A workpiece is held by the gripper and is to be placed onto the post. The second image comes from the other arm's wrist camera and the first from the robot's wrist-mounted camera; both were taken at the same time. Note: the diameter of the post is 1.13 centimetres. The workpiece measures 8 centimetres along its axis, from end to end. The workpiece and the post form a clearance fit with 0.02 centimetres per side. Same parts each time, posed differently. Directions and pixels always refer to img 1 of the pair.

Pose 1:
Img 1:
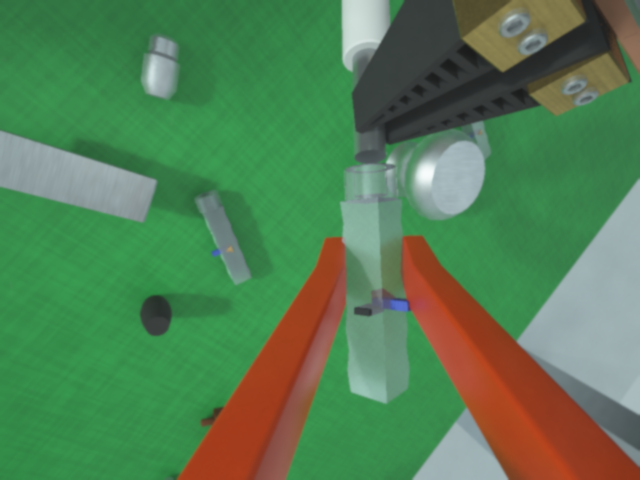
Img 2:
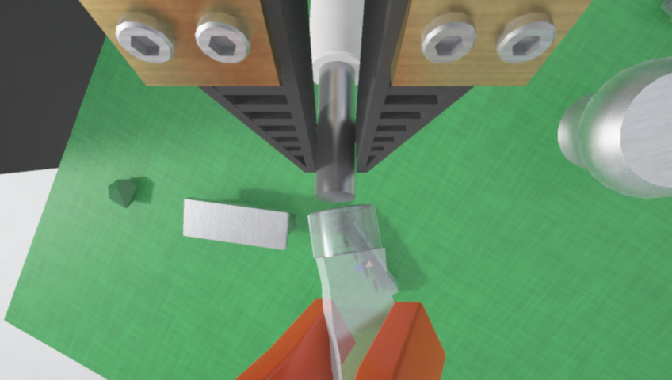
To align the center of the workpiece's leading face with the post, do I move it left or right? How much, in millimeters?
Right, 0.3 mm
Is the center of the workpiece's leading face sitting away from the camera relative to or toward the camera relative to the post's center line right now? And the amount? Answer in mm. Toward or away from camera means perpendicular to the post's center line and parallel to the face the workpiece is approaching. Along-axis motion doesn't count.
Away, 2.7 mm
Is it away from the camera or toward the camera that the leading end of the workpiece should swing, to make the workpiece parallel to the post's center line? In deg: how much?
Away, 13°
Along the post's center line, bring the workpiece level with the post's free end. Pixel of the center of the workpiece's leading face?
(369, 160)
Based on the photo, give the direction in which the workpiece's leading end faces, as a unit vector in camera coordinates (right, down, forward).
[-0.04, -1.00, -0.01]
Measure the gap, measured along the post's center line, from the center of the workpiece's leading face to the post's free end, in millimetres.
3.2 mm

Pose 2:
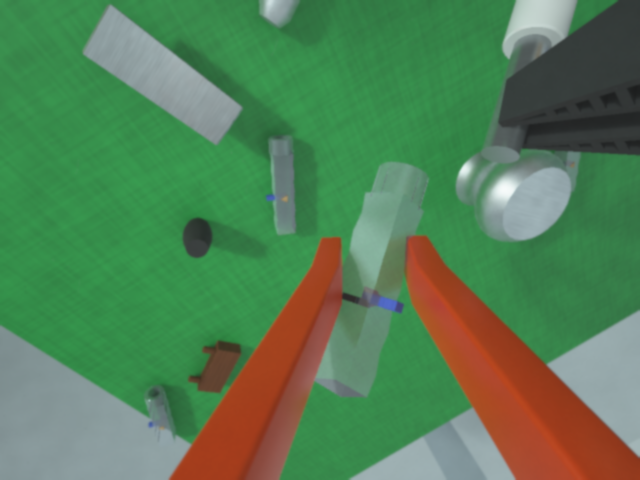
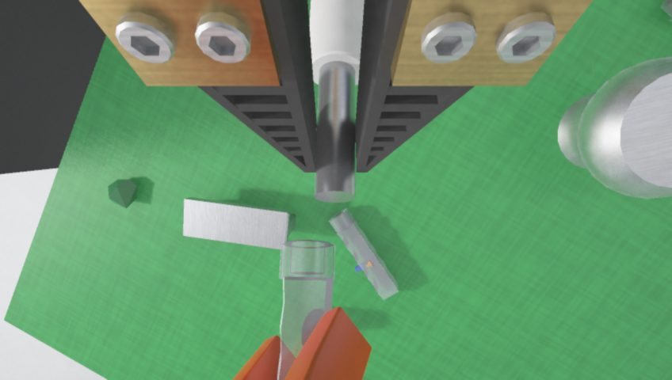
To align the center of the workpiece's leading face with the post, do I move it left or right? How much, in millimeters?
Right, 28.5 mm
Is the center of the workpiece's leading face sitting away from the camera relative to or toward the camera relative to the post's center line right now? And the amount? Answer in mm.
Away, 11.5 mm
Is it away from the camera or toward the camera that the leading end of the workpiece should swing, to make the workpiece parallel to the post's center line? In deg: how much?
Toward, 1°
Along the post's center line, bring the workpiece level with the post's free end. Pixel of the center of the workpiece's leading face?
(410, 151)
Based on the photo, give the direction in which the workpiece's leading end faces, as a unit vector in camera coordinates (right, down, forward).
[0.31, -0.94, 0.14]
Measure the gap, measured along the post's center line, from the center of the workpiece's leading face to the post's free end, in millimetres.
8.8 mm

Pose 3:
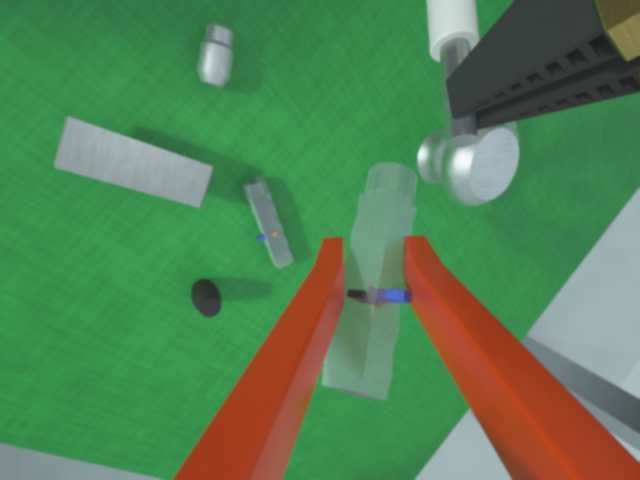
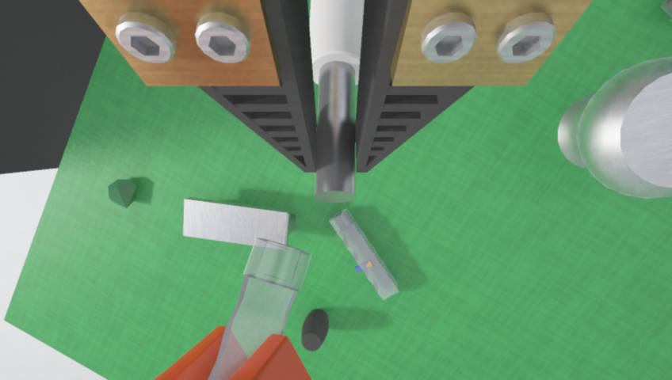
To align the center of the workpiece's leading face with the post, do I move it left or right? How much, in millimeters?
Right, 25.9 mm
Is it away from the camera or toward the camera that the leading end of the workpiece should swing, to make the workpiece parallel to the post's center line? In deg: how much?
Toward, 12°
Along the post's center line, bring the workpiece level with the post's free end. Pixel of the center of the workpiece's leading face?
(391, 149)
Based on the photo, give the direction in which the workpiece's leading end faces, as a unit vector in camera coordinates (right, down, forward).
[0.23, -0.92, 0.32]
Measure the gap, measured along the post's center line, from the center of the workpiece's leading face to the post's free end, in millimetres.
10.9 mm
